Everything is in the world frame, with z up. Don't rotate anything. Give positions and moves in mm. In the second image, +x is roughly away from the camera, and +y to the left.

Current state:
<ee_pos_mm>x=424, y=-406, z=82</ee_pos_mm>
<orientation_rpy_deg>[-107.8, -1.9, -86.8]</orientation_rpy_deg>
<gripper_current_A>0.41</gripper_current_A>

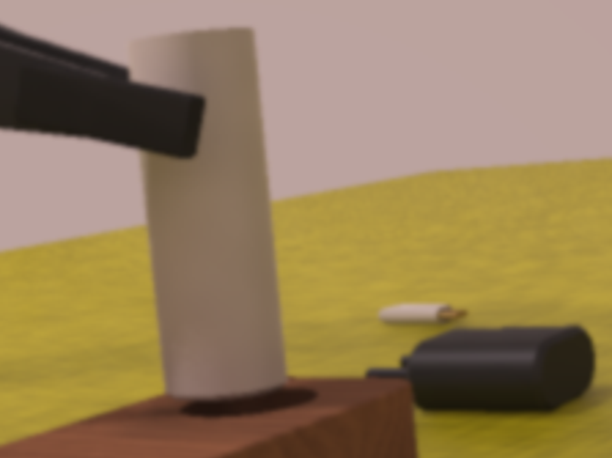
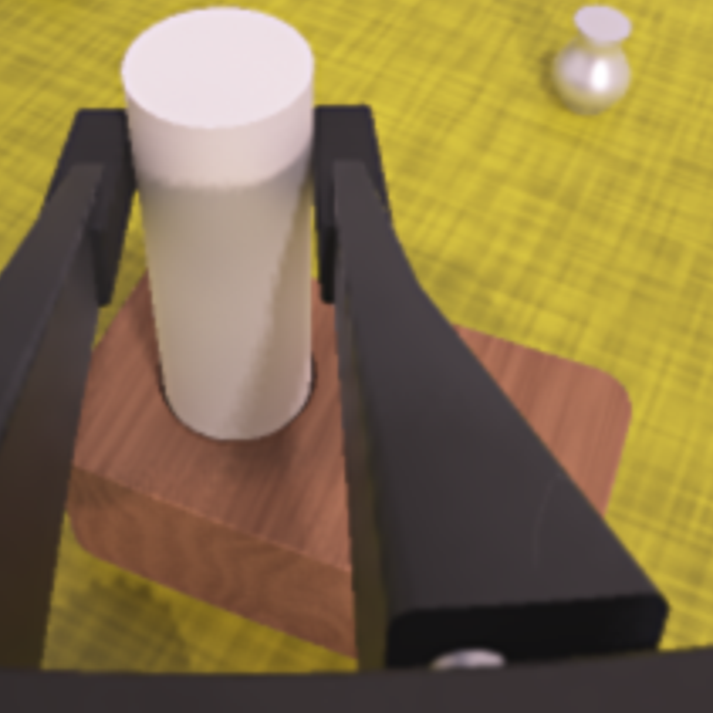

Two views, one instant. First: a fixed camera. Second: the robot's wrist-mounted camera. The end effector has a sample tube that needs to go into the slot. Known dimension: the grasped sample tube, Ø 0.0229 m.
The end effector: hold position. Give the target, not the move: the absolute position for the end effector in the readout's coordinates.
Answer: x=424, y=-406, z=82
